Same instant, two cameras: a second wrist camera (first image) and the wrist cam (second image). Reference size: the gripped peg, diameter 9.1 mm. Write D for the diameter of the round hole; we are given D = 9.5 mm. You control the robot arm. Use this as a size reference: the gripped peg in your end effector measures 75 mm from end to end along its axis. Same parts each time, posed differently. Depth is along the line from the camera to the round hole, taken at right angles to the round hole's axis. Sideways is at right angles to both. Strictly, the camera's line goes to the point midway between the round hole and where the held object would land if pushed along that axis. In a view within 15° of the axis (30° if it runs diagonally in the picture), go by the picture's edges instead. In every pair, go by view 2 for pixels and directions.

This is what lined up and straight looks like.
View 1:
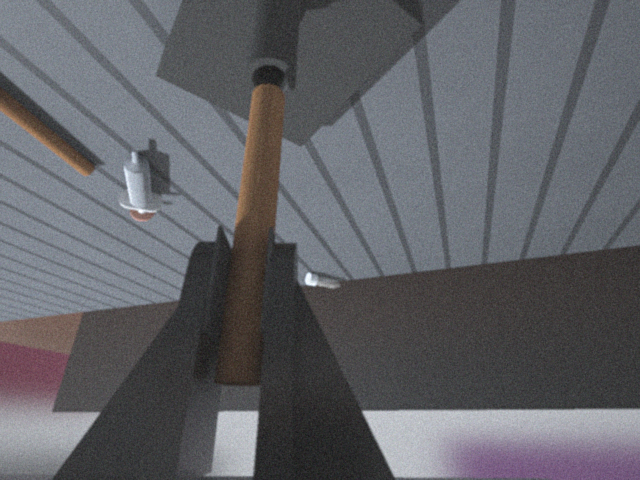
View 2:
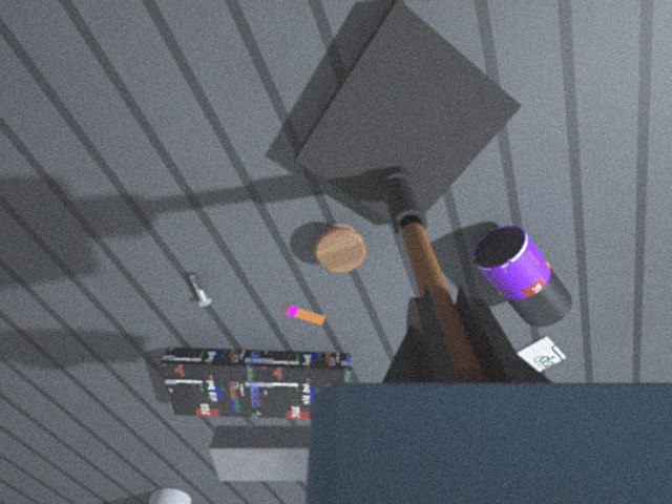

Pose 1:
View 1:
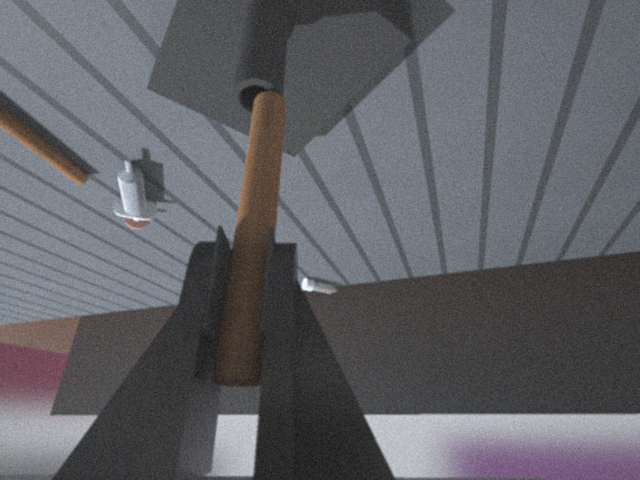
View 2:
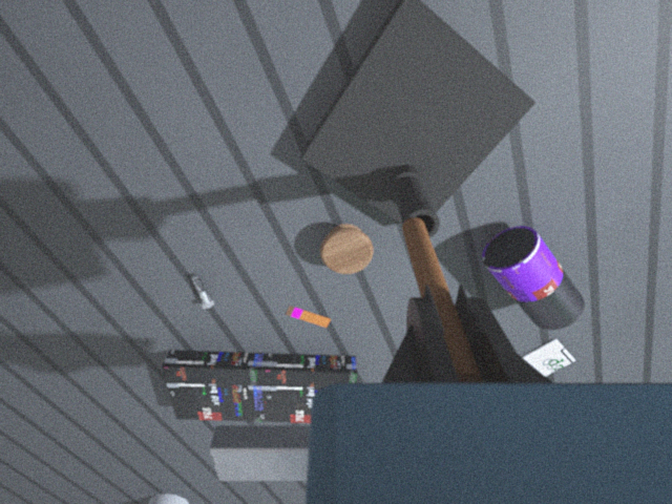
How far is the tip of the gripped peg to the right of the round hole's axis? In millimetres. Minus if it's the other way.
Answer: -3.6
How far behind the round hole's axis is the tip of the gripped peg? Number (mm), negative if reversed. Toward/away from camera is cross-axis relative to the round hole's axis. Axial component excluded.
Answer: -1.7
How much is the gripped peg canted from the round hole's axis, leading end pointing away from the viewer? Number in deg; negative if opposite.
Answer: -3
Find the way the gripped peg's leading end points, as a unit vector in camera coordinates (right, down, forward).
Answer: [0.00, -0.57, 0.82]

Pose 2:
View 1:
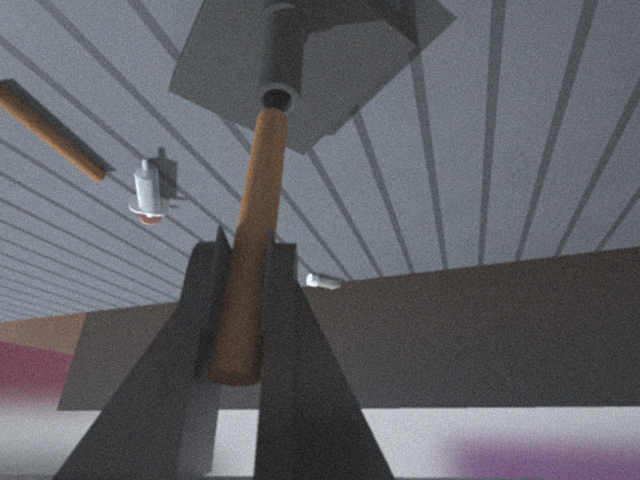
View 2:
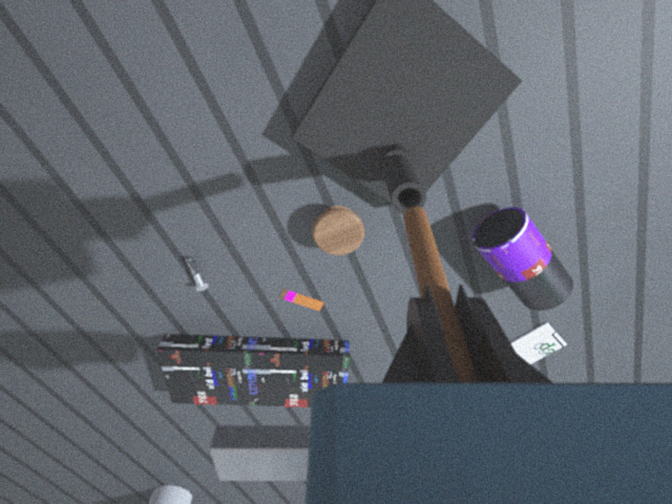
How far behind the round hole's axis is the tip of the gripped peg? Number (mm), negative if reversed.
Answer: +2.6
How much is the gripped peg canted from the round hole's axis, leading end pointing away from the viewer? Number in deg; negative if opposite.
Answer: -9
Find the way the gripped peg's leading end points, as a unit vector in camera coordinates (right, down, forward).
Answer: [-0.01, -0.67, 0.75]

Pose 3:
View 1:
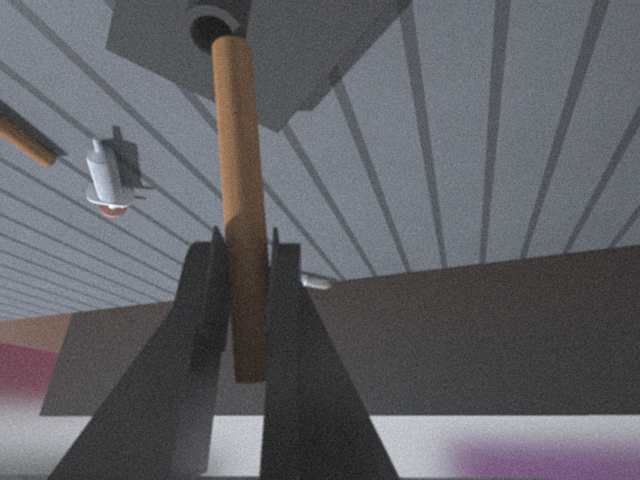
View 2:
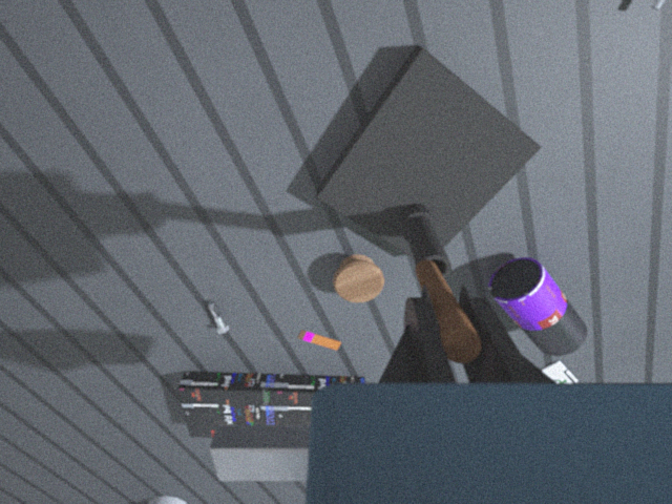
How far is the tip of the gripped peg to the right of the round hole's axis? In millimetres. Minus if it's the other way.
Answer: -3.6
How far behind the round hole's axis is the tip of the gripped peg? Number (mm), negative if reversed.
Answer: -2.9
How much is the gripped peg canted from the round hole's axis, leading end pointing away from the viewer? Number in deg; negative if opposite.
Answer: +21
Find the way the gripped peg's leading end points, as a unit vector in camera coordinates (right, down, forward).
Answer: [0.12, -0.20, 0.97]

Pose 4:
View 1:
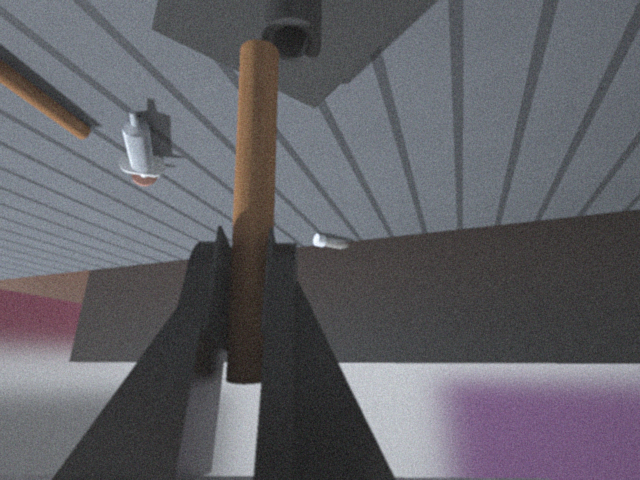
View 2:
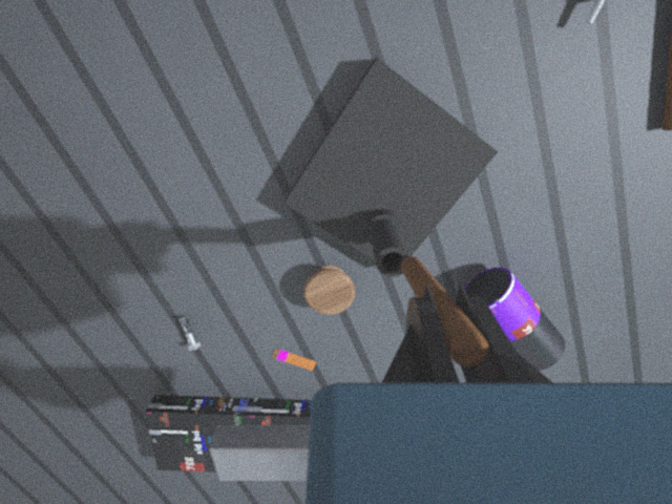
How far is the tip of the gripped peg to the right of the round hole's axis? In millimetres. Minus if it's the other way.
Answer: +6.9
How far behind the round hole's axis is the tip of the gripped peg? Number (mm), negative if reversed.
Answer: +3.1
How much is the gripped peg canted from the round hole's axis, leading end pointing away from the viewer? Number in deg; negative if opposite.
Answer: +10
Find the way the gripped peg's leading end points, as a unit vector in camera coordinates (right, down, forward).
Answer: [0.01, -0.23, 0.97]
